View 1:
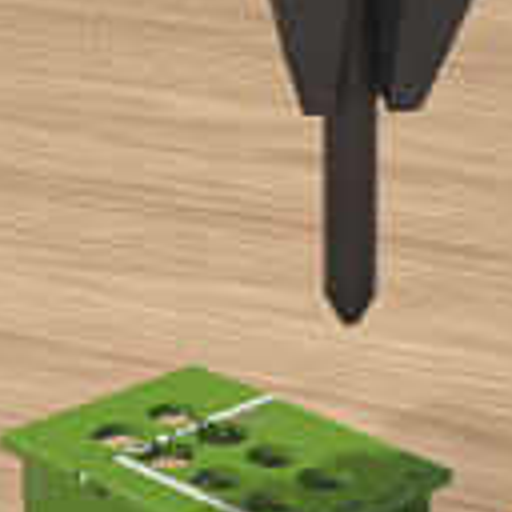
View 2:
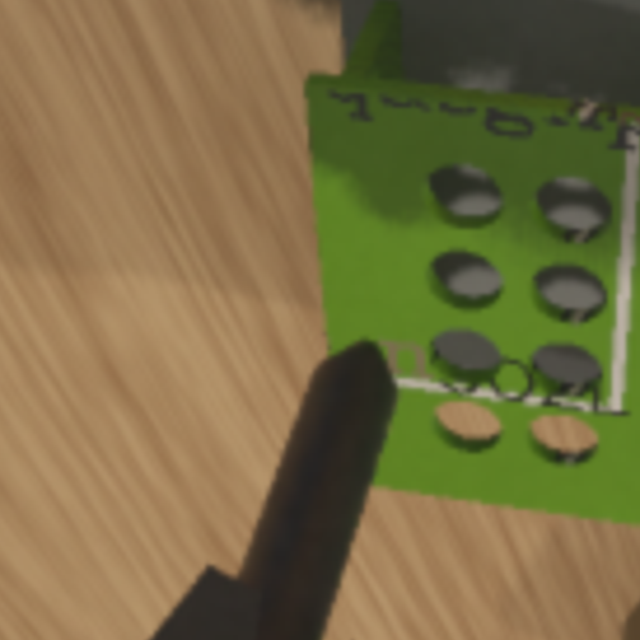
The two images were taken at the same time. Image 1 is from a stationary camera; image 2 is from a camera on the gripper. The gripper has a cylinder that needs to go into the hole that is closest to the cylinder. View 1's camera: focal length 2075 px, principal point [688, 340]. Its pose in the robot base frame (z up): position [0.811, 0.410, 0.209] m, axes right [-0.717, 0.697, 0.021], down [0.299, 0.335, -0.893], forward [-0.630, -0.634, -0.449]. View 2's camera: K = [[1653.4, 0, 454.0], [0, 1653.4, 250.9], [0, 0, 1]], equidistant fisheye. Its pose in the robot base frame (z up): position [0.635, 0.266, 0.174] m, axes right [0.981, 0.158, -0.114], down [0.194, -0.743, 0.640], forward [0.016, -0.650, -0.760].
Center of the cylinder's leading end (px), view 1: [350, 322]
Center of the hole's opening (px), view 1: [324, 478]
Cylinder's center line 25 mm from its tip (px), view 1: [350, 180]
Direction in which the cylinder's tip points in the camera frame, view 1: [-0.07, 0.92, 0.38]
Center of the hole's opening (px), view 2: [462, 197]
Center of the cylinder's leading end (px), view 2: [367, 350]
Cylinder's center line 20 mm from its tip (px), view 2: [317, 496]
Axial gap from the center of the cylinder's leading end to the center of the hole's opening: 28.3 mm
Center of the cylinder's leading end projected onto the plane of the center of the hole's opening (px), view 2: [429, 182]
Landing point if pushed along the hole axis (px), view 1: [347, 473]

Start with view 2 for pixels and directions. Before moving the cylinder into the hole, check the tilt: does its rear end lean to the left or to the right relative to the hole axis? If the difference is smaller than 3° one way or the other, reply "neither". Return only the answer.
neither

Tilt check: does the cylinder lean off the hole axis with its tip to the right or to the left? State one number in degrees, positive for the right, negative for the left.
-0.8

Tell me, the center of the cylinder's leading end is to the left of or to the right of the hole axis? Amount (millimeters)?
Left, 4.2 mm

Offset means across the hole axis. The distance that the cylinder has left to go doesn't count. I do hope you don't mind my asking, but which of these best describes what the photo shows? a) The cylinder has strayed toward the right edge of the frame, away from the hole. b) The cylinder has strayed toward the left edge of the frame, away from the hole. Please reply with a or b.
b
